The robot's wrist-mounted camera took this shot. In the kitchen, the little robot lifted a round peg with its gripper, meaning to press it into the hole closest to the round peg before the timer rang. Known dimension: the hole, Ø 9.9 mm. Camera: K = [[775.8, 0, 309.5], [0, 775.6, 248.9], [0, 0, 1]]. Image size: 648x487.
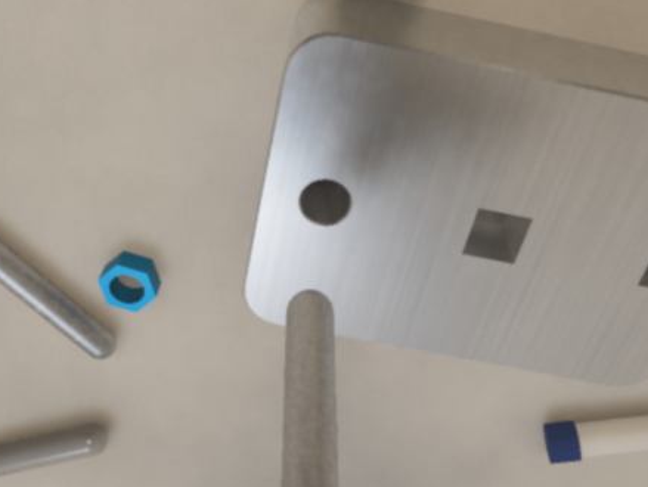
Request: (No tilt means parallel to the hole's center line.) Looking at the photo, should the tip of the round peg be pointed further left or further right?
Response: It should be pointed further right.
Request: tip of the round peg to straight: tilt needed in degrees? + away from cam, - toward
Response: +13°
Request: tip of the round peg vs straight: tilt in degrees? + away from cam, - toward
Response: -13°
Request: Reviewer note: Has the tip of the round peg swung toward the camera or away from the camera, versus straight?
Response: The tip has swung 13° toward the camera.
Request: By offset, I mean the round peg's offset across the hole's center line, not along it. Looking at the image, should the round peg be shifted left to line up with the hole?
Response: No
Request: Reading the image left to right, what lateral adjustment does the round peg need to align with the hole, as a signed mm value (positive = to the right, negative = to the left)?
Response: +1.6 mm
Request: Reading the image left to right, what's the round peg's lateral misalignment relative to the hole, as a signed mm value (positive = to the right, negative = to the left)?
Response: -1.6 mm
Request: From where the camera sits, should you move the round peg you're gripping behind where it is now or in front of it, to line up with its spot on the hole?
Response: In front
